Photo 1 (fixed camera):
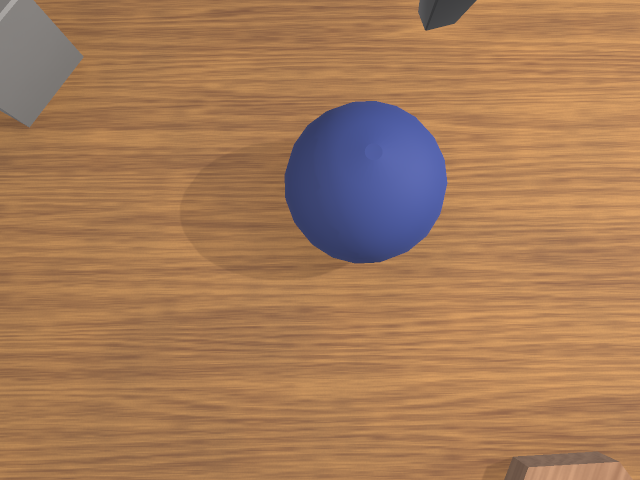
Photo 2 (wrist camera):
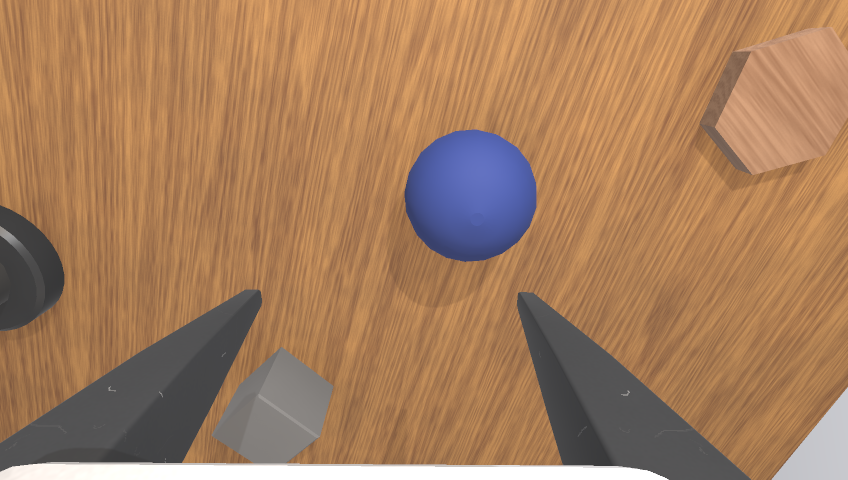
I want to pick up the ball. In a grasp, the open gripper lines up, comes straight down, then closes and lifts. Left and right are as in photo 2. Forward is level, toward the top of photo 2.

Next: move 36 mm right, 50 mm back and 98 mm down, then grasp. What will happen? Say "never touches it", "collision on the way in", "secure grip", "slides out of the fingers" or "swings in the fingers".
never touches it

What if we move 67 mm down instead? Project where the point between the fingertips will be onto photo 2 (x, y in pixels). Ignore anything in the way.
(399, 223)

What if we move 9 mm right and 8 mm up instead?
(418, 310)

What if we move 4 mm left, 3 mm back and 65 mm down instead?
(392, 230)

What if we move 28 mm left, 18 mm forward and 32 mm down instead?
(320, 212)

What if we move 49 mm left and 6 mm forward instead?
(234, 282)

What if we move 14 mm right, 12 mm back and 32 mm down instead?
(429, 281)

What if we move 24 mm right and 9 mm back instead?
(461, 320)

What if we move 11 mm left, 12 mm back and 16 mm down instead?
(364, 303)
